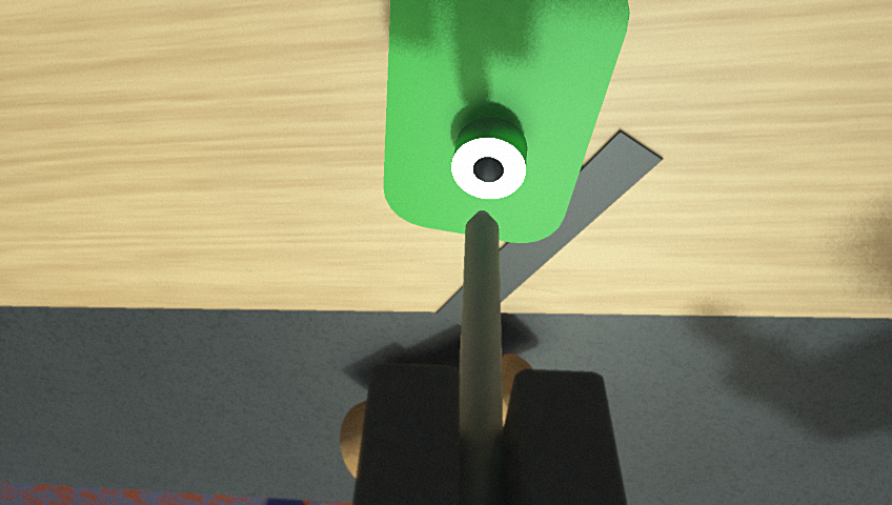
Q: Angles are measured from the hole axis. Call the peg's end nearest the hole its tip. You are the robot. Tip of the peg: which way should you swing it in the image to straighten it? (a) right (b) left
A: a
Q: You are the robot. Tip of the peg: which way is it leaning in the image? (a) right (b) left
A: b
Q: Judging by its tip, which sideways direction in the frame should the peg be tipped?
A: Right
